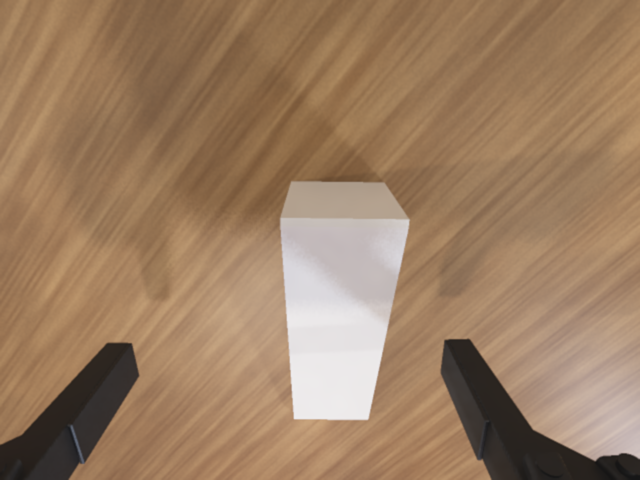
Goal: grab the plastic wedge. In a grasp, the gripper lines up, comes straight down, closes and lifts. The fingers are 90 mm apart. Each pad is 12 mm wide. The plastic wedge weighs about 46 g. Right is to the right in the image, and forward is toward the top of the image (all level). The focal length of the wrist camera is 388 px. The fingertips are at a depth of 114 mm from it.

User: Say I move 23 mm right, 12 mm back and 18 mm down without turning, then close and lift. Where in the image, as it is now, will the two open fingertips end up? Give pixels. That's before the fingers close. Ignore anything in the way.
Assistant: [229, 353] and [487, 350]

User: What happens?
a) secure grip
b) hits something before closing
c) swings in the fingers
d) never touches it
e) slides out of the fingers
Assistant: a
